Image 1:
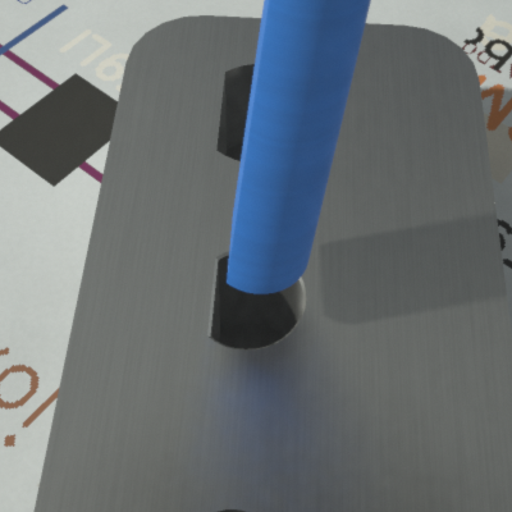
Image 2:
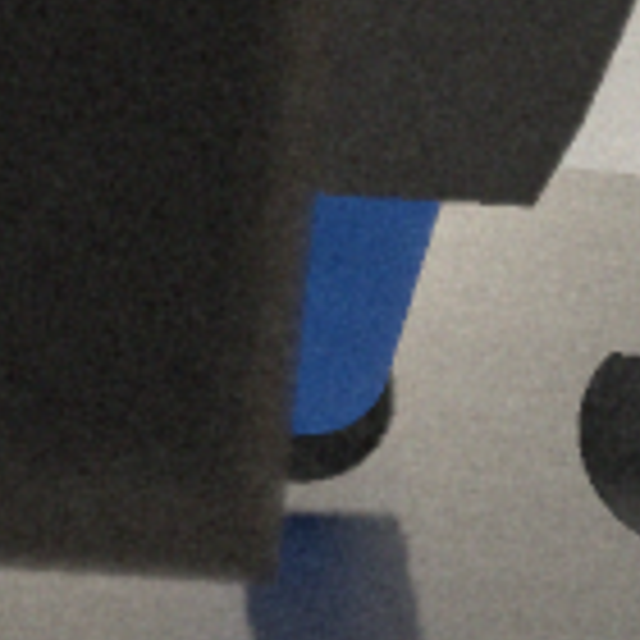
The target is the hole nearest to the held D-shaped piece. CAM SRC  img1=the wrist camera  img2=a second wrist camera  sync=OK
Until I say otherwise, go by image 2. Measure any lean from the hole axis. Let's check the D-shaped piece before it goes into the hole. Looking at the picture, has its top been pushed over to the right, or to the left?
Right

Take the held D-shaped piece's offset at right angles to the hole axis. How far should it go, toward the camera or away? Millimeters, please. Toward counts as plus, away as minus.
-1.2 mm

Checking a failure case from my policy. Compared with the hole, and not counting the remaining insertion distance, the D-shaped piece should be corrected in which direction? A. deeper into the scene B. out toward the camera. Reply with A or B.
A

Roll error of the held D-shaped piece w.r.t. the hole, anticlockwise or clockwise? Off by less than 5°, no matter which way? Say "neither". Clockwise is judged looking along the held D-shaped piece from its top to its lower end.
neither

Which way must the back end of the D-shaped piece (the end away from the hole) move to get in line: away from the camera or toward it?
Away from the camera

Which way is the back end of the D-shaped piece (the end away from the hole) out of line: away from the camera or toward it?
Toward it
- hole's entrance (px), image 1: (248, 297)
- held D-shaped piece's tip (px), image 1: (258, 250)
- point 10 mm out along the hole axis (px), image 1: (249, 254)
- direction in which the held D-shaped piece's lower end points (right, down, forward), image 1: [-0.16, 0.73, 0.67]
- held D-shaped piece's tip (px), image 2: (305, 350)
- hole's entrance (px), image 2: (299, 392)
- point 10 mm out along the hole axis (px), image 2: (301, 337)
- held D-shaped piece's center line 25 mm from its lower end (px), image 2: (329, 222)
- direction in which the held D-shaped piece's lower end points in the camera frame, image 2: [-0.17, 0.15, 0.97]
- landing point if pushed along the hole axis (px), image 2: (302, 407)
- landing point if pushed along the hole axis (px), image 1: (257, 294)

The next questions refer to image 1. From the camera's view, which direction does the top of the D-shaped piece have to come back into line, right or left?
Left

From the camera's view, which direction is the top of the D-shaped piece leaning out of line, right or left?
Right

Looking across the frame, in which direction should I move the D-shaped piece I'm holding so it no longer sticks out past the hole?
To the left.

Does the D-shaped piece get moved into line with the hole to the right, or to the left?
left
